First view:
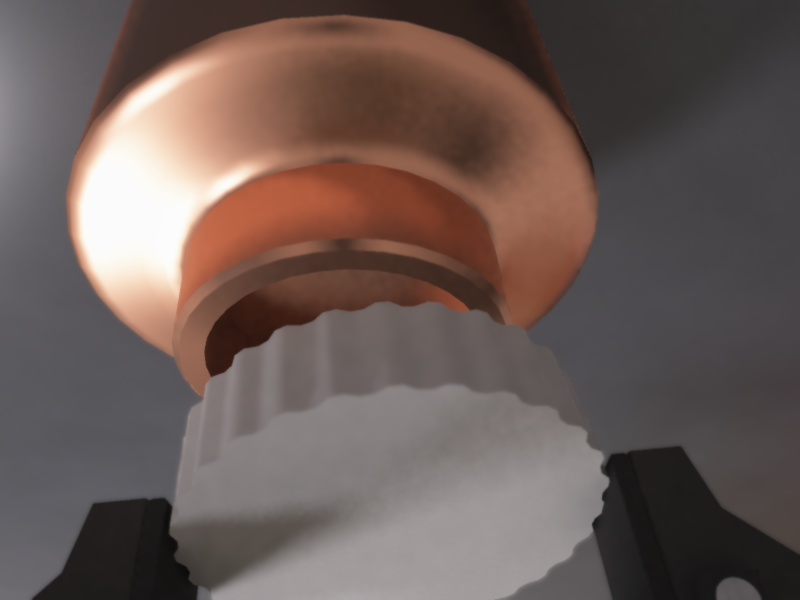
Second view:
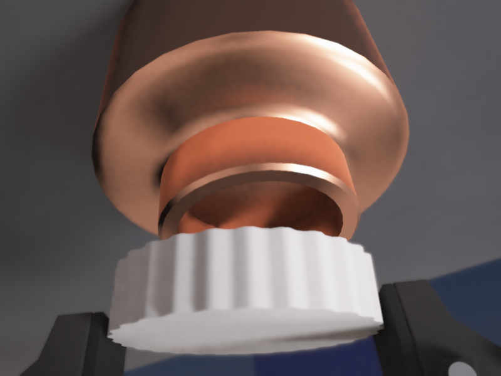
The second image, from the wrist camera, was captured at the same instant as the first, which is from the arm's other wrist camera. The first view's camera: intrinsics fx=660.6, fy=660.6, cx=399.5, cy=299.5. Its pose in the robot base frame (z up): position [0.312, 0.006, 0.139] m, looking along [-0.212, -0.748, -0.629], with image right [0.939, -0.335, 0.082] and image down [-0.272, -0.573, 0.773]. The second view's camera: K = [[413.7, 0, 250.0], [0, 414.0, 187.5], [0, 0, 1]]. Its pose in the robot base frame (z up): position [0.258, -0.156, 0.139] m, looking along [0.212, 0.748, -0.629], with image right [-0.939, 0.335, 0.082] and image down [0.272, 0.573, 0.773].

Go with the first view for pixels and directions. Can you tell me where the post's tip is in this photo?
(347, 361)
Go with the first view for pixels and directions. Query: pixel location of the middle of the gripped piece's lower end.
(385, 449)
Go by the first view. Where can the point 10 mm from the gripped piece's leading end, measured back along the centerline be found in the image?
(393, 510)
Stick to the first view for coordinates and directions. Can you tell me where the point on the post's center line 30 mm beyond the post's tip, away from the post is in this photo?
(355, 565)
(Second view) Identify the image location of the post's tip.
(260, 234)
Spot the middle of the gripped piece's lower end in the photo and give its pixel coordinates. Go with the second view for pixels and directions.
(245, 275)
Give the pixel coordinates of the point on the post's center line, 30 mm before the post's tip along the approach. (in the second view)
(274, 357)
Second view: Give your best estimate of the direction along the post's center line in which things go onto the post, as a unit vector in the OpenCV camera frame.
[-0.08, -0.77, 0.63]
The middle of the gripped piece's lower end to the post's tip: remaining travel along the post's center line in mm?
13.0 mm
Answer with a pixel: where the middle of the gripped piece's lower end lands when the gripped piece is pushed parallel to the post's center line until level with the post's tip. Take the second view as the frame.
(241, 227)
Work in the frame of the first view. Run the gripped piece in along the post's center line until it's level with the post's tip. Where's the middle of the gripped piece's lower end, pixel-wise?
(379, 372)
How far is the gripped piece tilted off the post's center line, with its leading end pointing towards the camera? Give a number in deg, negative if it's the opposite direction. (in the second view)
+10.4
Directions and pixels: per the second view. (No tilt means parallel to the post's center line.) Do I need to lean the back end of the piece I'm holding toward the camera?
Yes.
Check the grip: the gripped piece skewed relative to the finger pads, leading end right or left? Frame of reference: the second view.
Right
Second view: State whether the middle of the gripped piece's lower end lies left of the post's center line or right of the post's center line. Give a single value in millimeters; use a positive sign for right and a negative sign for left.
-4.6
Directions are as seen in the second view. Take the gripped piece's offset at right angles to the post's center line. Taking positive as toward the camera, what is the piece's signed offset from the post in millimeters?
+4.0 mm
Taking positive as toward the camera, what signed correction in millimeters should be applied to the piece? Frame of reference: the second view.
-4.0 mm
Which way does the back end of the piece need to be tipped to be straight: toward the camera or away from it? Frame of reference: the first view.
The back end needs to be tipped away from the camera.
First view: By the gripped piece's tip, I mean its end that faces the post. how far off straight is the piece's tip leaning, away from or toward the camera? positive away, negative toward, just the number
+10.5°
